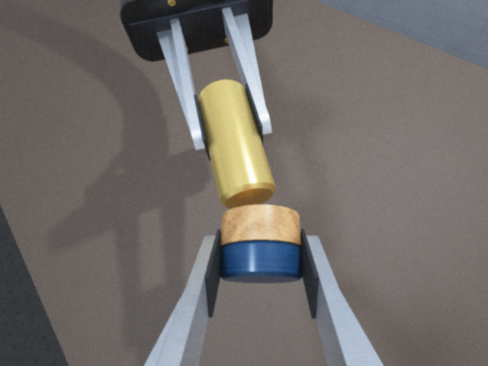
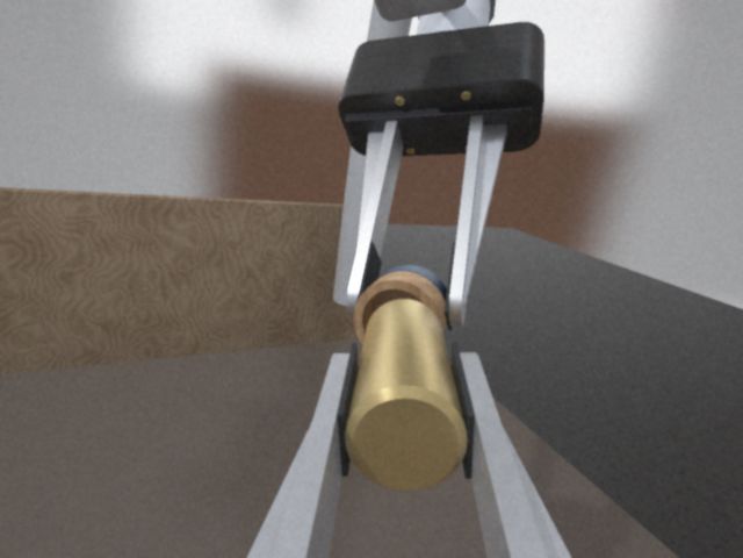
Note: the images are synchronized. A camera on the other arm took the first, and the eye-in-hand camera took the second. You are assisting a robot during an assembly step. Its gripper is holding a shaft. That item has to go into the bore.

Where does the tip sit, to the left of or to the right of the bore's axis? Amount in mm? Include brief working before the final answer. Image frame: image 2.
Tip at x=403, y=333, bore at x=396, y=323
Gap along the axis ≈ 9.0 mm
Pushed straight in, it lands at x=409, y=324
Its miss has a component of 13.2 px to the right
Scale that way ≈ 2.49 px/mm
Offset = 13.2 / 2.49 = 5.3 mm
Answer: 5.3 mm right

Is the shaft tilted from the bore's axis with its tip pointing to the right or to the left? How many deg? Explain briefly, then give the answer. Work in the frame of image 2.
Tip at x=403, y=333
50 mm back along its center line: x=405, y=405
If it were straight, that would be at x=359, y=400
The difference has a component of 44.3 px to the right
At about 3.69 px/mm, that's 44.3 / 3.69 = 12.0 mm
Its back end leans asin(12.0 / 50) = 14° that way, so its tip points to the left
Answer: 14 degrees left
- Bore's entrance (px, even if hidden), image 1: x=260, y=217
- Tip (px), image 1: x=249, y=199
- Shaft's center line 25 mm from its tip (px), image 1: x=237, y=156
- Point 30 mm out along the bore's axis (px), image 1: x=259, y=160
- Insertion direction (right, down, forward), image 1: [-0.01, 0.91, -0.40]
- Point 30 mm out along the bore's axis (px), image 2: x=373, y=354
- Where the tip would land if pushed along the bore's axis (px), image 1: x=248, y=217

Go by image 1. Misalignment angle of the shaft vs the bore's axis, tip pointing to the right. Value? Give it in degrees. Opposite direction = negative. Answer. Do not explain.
14

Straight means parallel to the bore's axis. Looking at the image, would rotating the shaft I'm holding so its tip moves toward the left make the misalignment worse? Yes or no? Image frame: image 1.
No
